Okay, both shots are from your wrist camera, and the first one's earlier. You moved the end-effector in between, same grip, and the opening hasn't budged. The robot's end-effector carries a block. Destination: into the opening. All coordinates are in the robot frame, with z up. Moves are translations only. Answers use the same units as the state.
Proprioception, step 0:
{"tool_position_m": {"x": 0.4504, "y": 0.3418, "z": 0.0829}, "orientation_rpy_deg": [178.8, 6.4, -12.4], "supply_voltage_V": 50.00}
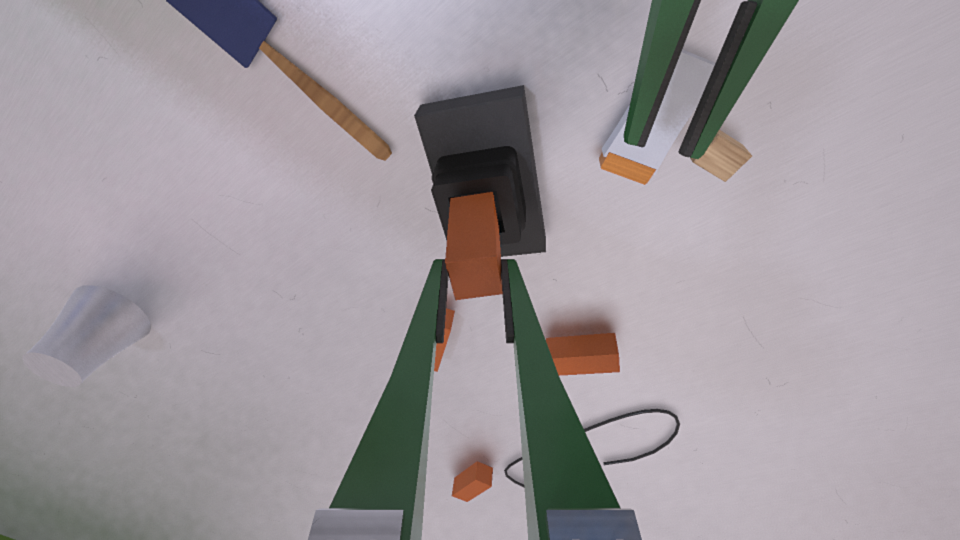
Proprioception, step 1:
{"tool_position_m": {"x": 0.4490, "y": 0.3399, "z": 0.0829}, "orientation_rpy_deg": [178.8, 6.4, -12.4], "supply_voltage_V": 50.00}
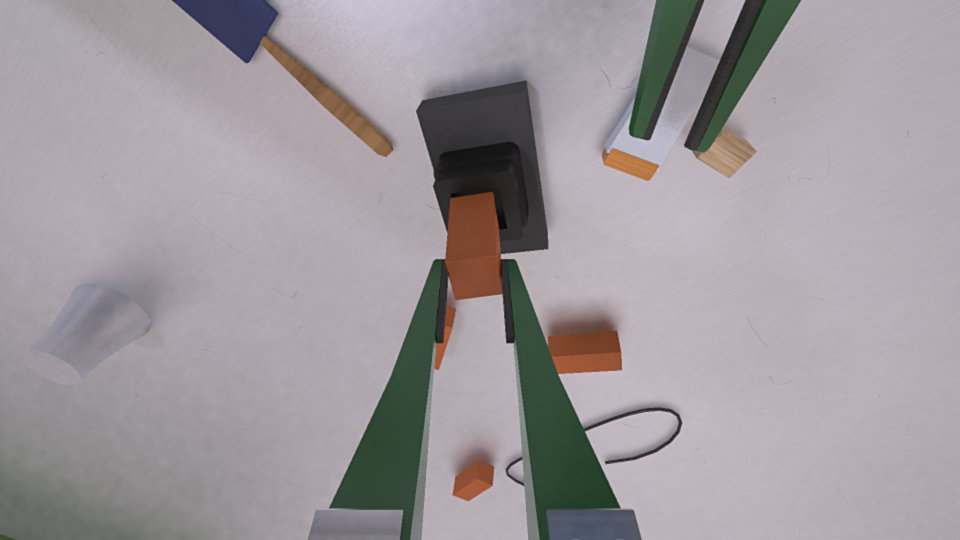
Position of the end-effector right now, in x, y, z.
{"x": 0.4490, "y": 0.3399, "z": 0.0829}
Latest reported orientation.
[178.8, 6.4, -12.4]
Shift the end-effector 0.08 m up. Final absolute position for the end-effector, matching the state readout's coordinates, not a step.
{"x": 0.4490, "y": 0.3399, "z": 0.1629}
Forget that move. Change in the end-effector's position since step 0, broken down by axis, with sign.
{"x": -0.0014, "y": -0.0019, "z": 0.0000}
